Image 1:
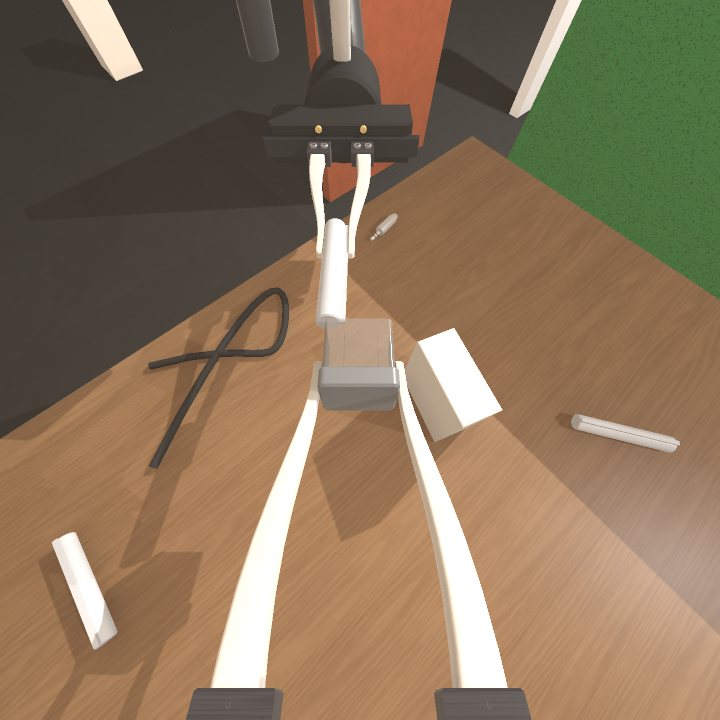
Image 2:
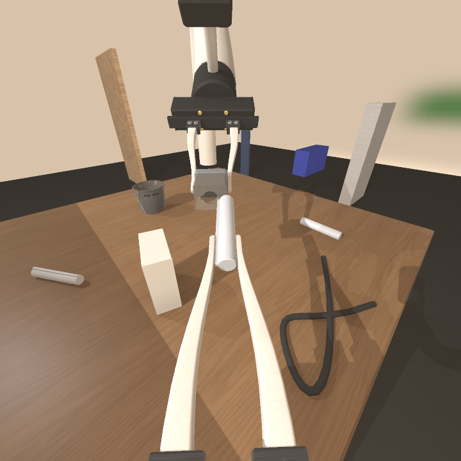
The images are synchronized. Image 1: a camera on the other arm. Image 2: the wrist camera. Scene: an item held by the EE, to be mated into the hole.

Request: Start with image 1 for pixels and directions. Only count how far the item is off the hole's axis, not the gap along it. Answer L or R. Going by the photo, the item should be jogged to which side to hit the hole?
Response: R
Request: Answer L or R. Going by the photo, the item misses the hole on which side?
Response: L
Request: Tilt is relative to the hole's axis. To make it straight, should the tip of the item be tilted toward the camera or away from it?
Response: The tip should be tilted 2° away from the camera.
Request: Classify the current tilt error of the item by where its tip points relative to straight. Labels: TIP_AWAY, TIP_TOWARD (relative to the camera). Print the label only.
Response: TIP_TOWARD
